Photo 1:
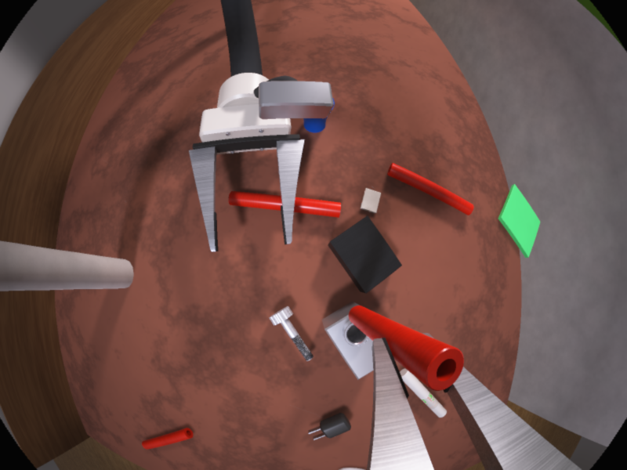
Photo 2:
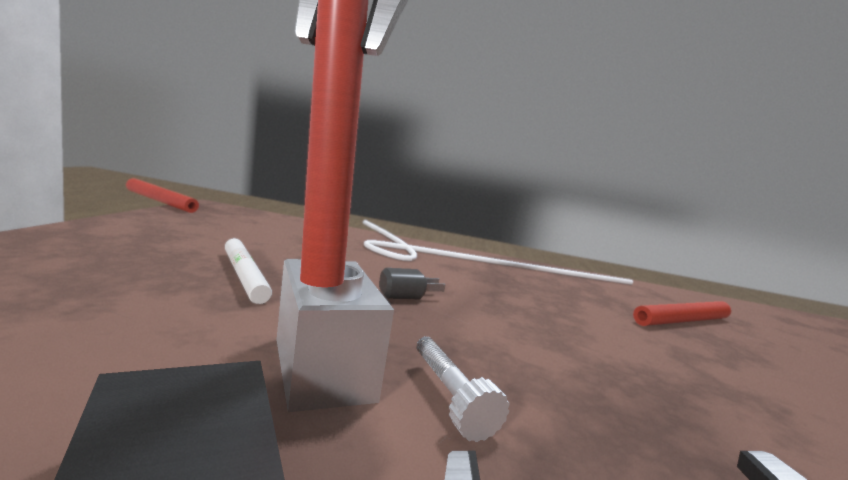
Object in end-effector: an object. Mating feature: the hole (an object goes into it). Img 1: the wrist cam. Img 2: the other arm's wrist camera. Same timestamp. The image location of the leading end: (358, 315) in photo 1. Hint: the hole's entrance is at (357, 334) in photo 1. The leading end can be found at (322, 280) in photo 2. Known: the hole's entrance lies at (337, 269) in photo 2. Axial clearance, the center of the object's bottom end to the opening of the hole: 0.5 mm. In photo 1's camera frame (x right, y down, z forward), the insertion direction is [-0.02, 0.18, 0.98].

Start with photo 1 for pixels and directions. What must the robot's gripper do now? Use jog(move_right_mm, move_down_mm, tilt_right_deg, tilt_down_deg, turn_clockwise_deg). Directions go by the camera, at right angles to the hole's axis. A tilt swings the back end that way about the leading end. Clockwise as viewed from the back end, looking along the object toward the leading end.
jog(-0.5, 17.2, -2, 0, 0)

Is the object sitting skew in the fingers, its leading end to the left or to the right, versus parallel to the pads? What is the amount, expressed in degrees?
Left, 3.2°
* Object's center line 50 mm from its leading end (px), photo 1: (377, 327)
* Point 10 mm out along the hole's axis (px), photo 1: (359, 336)
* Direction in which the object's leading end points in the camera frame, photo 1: [-0.06, 0.18, 0.98]
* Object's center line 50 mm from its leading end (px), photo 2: (332, 151)
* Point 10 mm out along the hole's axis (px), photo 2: (340, 247)
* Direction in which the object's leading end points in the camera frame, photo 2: [-0.12, 0.97, 0.21]
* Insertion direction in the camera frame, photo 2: [-0.16, 0.96, 0.21]
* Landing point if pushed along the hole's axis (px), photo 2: (321, 281)
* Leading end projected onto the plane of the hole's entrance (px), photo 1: (357, 314)
